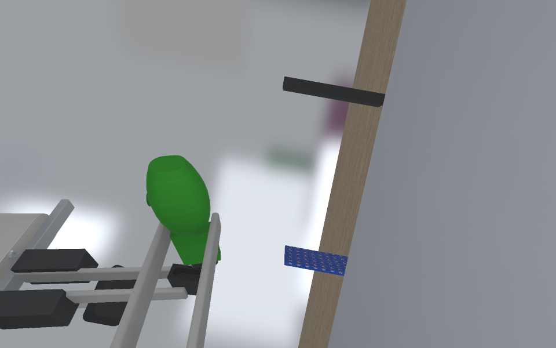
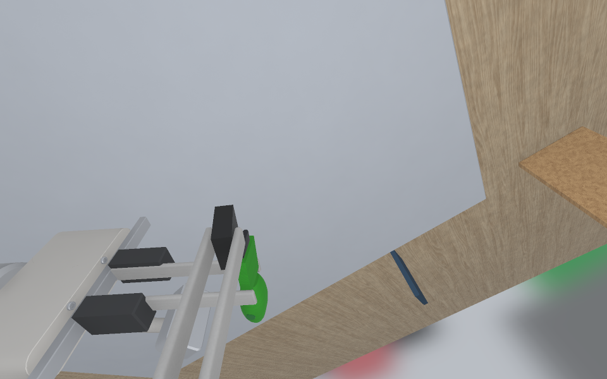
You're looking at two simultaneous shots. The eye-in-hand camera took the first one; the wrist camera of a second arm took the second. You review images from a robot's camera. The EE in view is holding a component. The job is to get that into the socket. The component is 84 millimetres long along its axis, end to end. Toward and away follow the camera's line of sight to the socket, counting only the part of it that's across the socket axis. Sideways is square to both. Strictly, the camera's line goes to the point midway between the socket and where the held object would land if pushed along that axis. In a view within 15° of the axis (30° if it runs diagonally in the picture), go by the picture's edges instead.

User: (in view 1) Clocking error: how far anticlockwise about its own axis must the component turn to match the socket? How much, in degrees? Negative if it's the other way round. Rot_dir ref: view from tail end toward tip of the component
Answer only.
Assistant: -15
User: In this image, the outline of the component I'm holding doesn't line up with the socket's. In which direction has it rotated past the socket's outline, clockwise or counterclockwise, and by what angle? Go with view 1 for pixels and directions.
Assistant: Counterclockwise, 15°.
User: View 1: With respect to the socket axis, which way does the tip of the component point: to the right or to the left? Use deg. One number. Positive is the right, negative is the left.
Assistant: +2
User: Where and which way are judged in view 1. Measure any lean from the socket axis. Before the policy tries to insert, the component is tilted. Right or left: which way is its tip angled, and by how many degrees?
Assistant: Right, 2 degrees
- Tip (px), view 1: [205, 264]
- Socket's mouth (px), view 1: [187, 272]
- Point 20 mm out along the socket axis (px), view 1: [181, 256]
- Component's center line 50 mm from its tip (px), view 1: [187, 216]
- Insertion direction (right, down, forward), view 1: [-0.08, 0.72, 0.69]
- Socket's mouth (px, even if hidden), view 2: [231, 251]
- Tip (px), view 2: [242, 238]
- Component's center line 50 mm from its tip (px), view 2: [252, 288]
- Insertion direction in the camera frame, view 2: [0.01, -0.77, -0.64]
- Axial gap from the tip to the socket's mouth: 1.2 mm
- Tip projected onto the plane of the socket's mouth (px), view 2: [242, 237]
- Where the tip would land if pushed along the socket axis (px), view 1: [205, 265]
